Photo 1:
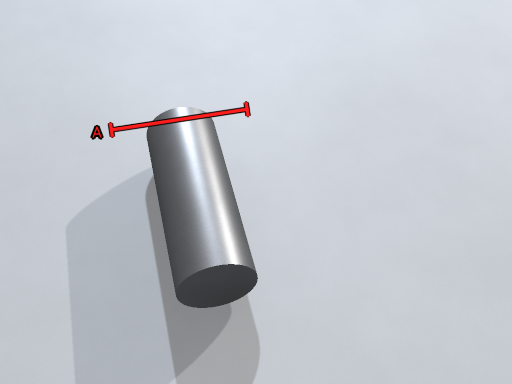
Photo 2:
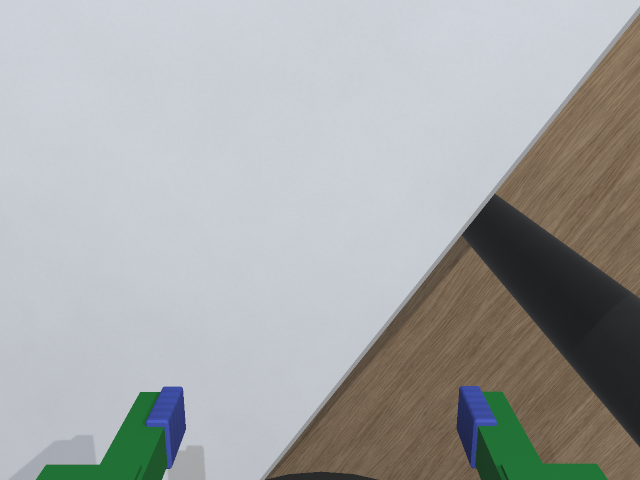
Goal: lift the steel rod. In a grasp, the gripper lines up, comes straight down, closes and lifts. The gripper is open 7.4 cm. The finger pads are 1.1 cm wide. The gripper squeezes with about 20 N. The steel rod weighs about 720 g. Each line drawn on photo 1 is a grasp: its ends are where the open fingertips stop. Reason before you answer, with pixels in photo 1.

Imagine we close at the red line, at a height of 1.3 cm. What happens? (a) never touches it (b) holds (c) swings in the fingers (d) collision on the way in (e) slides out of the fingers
Open fingertips: [111, 129] and [247, 109]
Way in: clear.
Between the pads: nothing. They close 0.9 cm to the side of it.
Answer: a
